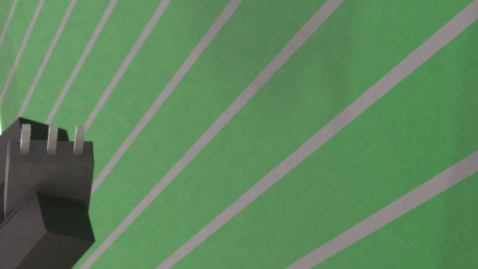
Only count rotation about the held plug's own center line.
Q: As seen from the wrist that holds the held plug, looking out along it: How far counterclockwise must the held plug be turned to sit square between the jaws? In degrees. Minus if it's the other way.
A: -9
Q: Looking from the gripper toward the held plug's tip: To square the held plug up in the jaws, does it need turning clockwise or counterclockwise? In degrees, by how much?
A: clockwise, 9 degrees
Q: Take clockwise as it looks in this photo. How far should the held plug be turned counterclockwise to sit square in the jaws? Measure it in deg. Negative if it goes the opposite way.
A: +9
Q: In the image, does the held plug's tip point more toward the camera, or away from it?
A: toward
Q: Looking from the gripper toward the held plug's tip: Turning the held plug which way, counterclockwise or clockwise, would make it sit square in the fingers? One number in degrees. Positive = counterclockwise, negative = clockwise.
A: -9
